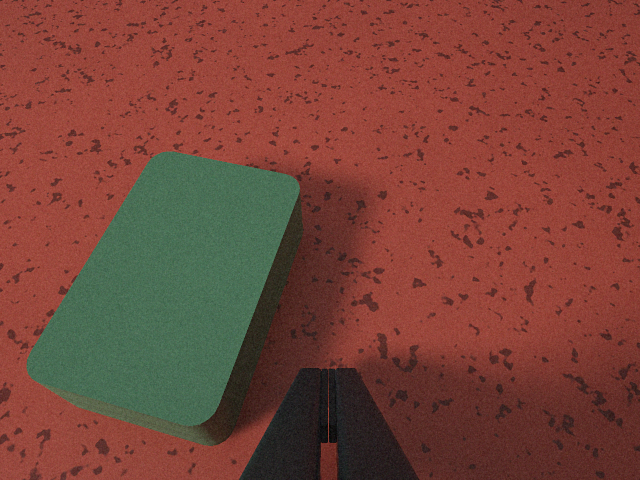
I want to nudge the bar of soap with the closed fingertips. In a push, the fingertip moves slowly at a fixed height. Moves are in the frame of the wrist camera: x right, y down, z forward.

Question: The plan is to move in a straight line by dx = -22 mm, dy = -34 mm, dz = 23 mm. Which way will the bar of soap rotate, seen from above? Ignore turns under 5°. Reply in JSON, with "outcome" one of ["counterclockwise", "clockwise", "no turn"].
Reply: {"outcome": "counterclockwise"}
